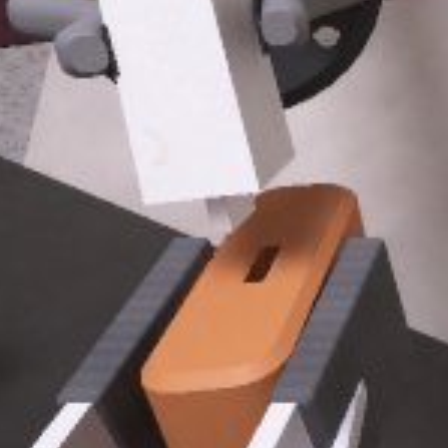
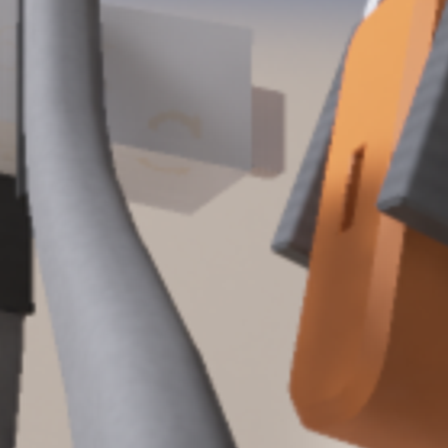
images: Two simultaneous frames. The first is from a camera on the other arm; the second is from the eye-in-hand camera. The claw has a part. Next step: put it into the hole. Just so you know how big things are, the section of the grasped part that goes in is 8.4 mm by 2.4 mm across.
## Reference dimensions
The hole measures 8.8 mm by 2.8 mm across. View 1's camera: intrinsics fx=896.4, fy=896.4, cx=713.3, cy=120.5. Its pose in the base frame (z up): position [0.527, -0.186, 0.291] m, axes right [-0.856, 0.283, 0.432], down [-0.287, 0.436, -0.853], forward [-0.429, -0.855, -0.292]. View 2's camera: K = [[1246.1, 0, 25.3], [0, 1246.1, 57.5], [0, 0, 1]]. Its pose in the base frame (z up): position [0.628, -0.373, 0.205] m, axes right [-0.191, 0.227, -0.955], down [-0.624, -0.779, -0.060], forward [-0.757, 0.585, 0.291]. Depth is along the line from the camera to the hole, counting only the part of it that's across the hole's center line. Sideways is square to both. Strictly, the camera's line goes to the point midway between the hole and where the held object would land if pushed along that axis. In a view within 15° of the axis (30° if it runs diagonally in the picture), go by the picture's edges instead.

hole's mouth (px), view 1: (262, 262)
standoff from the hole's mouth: 8 mm
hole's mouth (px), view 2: (351, 188)
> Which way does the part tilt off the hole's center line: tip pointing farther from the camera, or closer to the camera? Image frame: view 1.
closer
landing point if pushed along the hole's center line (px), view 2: (359, 165)
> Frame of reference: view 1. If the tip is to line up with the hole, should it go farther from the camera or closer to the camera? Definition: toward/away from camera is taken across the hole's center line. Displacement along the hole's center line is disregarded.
farther
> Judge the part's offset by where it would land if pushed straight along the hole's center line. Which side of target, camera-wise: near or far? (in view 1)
Near.
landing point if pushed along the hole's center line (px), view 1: (251, 272)
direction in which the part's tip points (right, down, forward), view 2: [0.96, 0.19, 0.21]
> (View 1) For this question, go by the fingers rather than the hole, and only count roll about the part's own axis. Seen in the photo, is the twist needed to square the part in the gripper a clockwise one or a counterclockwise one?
It's a counterclockwise twist.
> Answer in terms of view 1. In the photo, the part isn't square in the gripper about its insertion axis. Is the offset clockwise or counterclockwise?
Clockwise
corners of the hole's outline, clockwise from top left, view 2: (351, 152), (365, 143), (351, 225), (338, 233)
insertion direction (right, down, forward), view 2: [0.93, 0.34, 0.09]
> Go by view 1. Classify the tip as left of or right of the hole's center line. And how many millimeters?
2 mm left
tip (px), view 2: (280, 136)
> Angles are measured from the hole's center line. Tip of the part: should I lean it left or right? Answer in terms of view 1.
Right.
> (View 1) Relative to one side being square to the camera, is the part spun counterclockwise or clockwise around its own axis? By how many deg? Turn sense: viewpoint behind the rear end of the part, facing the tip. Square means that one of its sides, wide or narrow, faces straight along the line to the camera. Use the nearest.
24° clockwise
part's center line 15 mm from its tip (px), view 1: (209, 116)
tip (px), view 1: (235, 221)
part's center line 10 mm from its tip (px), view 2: (184, 117)
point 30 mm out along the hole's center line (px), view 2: (65, 83)
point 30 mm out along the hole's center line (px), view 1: (204, 69)
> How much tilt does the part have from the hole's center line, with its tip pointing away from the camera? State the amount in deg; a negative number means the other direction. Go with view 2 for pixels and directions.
7
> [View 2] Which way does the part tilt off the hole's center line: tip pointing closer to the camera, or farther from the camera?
farther
